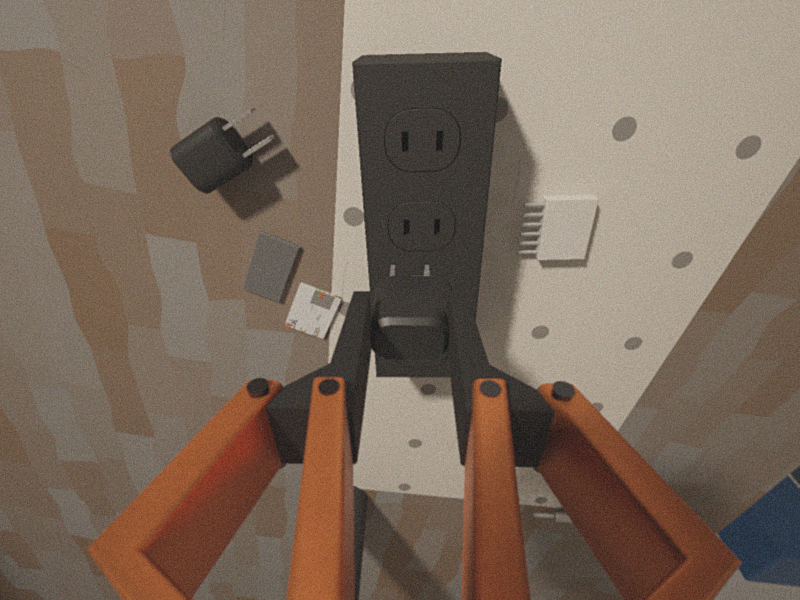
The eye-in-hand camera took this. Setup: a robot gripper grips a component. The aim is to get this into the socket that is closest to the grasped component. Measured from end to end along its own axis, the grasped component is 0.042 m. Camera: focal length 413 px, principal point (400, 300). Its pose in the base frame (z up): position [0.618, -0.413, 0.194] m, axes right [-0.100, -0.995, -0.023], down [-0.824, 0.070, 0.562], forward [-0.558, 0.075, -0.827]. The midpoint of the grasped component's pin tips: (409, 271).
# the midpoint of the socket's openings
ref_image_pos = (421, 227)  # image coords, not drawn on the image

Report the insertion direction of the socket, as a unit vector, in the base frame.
[0.00, 0.00, -1.00]

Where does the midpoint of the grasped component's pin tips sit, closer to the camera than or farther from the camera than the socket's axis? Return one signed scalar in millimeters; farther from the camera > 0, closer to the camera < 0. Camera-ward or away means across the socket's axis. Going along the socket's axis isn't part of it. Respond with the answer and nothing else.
7.8

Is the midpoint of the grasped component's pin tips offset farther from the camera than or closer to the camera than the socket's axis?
farther

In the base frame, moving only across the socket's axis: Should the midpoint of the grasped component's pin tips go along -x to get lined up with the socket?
no

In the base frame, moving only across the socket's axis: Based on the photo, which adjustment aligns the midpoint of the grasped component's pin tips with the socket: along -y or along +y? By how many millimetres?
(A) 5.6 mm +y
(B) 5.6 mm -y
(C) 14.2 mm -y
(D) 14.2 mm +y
B

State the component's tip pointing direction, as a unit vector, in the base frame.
[0.00, 0.00, -1.00]

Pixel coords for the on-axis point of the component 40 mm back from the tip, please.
(409, 339)

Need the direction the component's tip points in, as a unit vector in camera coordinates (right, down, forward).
[0.02, -0.56, 0.83]

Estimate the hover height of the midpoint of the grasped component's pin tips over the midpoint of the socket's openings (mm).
22.9 mm

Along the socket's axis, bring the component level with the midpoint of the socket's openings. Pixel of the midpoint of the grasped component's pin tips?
(410, 244)

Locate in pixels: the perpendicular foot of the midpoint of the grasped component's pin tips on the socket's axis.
(423, 253)
